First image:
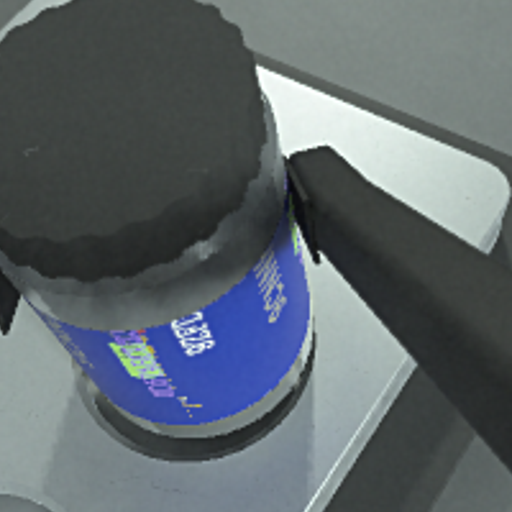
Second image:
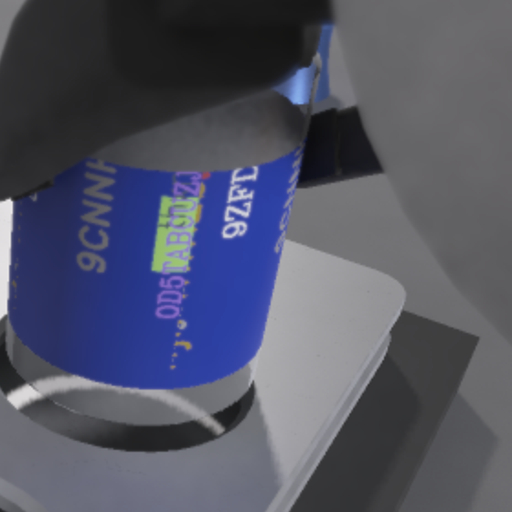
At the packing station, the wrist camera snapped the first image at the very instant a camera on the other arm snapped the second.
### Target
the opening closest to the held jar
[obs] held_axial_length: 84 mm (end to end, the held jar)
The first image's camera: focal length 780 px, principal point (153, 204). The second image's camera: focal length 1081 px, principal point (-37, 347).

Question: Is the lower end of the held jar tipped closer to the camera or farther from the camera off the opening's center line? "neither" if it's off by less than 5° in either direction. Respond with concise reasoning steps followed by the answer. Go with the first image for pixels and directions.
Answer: Lower end at (198, 328)
50 mm back along its center line: (146, 216)
If it were straight, that would be at (158, 217)
The difference has a component of 5.9 px farther from the camera
At about 4.27 px/mm, that's 5.9 / 4.27 = 1.4 mm
Its top leans asin(1.4 / 50) = 2° that way, so its lower end points closer to the camera
=> neither
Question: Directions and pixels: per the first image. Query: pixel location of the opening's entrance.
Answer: (190, 337)
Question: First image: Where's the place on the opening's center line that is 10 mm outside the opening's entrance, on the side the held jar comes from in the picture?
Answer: (183, 319)
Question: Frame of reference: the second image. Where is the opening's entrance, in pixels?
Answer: (118, 363)
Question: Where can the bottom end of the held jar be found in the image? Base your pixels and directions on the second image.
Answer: (128, 354)
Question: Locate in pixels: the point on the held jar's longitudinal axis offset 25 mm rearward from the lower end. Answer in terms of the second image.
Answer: (141, 256)
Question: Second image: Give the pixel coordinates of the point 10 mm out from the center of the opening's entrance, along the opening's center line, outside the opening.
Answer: (125, 326)
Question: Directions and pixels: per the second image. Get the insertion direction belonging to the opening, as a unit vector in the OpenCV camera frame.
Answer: [-0.07, 0.82, 0.57]
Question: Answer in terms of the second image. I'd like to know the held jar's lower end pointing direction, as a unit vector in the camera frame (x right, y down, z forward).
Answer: [-0.02, 0.82, 0.57]
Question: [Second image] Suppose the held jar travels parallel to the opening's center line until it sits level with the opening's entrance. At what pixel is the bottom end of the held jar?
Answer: (127, 359)
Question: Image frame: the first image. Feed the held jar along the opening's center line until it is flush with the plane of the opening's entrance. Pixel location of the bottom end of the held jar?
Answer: (199, 331)
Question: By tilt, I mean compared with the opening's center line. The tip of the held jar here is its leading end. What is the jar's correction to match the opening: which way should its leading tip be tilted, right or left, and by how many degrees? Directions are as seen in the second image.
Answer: Left, 3 degrees
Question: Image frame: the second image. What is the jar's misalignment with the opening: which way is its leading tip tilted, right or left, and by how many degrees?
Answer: Right, 3 degrees
